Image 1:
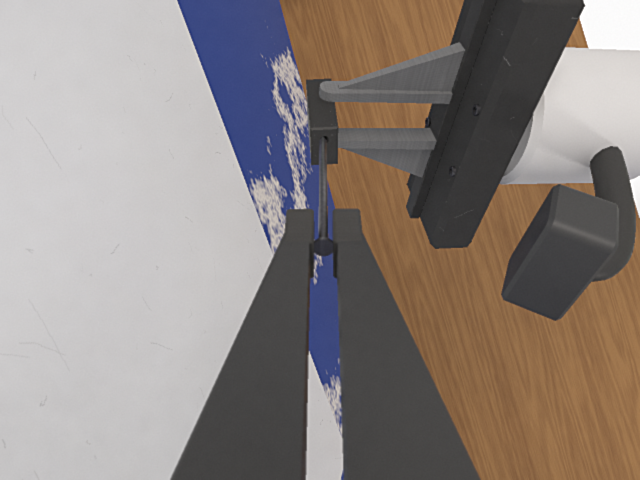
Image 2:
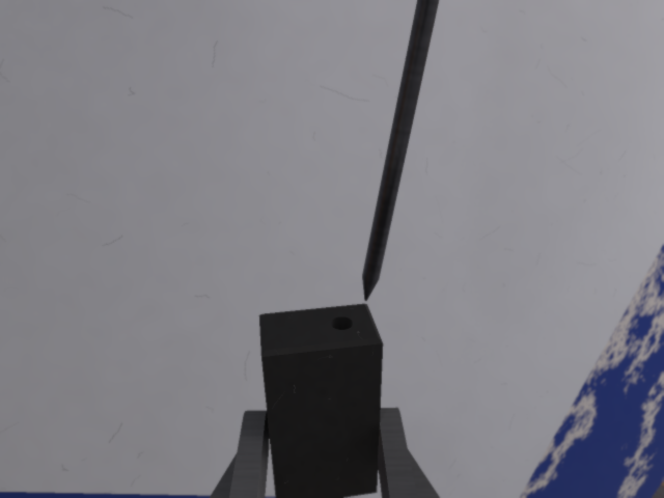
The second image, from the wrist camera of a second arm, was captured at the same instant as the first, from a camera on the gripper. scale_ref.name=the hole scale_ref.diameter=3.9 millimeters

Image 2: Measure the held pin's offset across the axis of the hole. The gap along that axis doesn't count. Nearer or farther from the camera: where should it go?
nearer

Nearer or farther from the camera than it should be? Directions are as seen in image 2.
farther

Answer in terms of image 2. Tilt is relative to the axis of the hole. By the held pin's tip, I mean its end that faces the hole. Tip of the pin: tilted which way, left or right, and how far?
10° to the left

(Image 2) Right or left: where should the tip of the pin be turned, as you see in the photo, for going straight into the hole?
right

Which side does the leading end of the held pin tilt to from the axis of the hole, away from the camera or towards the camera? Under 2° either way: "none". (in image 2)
towards

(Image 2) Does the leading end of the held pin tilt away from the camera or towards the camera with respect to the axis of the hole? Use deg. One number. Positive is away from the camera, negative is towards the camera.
-6
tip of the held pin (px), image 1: [322, 136]
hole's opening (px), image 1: [324, 139]
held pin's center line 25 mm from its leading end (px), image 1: [323, 167]
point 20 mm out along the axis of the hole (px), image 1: [328, 171]
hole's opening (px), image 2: [341, 323]
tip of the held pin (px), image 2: [365, 300]
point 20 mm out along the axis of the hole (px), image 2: [341, 216]
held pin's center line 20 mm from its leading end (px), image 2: [388, 188]
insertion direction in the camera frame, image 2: [0.02, 0.89, 0.46]
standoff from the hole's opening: 4 mm
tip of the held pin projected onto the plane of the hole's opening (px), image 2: [365, 317]
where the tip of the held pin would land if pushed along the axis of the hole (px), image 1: [322, 131]

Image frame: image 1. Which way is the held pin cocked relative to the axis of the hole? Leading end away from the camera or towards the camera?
away

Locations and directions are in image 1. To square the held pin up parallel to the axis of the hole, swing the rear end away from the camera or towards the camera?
away
